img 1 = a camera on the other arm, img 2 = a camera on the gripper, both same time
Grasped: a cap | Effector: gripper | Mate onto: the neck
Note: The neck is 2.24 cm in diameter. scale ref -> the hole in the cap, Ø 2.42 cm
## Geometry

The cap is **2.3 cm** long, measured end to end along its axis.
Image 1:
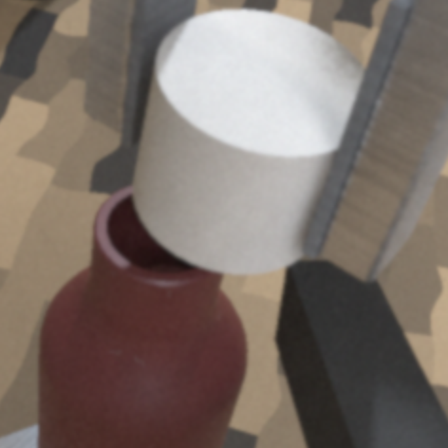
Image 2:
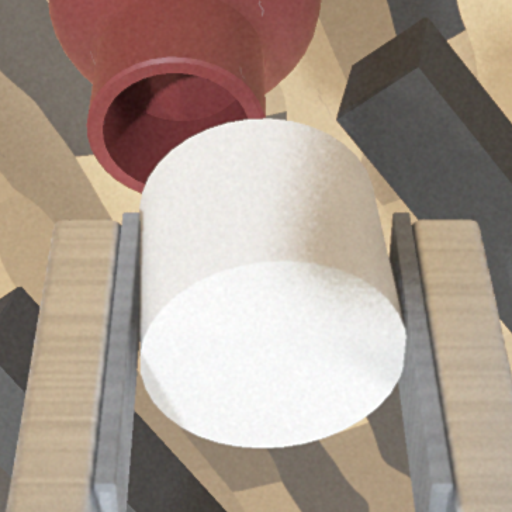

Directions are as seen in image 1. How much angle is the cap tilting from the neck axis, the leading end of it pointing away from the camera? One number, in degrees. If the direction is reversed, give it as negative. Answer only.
2
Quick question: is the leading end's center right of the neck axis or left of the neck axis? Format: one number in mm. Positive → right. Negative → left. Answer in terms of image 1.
8.6
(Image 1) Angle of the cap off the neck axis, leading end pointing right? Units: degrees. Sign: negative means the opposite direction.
-3
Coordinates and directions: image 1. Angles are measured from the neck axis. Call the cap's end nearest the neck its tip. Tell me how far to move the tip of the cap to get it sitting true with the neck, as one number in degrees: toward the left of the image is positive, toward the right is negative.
-3°
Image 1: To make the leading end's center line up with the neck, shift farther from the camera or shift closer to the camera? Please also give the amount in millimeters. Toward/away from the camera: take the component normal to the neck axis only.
4.9 mm farther
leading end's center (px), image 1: (226, 198)
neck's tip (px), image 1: (162, 229)
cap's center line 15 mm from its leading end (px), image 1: (251, 123)
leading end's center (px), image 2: (257, 210)
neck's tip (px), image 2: (176, 133)
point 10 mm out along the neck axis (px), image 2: (173, 184)
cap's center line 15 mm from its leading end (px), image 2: (267, 304)
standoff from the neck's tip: 14.3 mm
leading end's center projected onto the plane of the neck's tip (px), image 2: (255, 135)
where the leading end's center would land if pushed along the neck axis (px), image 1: (211, 262)
